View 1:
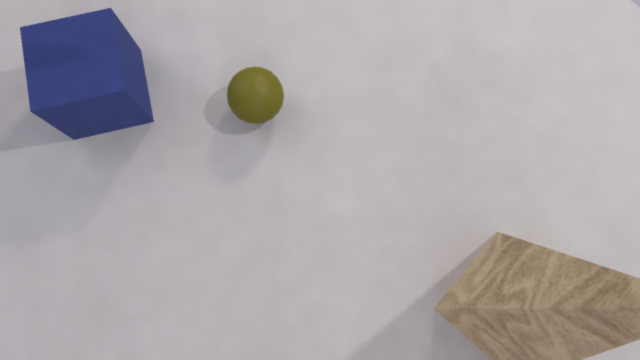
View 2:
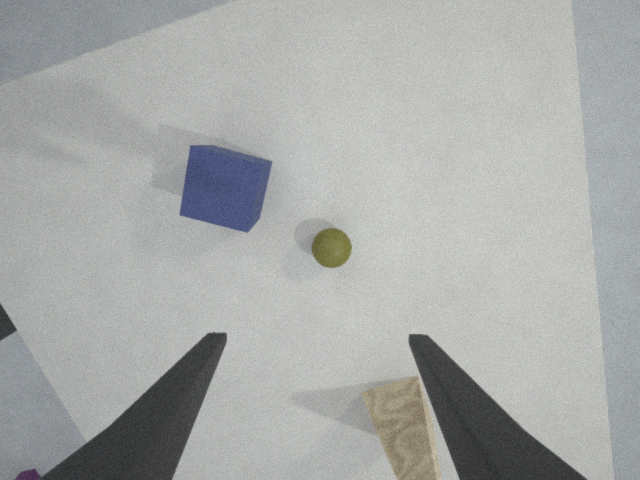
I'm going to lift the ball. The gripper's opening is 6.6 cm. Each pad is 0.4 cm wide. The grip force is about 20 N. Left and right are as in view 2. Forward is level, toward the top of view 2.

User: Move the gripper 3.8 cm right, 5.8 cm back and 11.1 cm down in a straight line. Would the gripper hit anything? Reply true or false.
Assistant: false
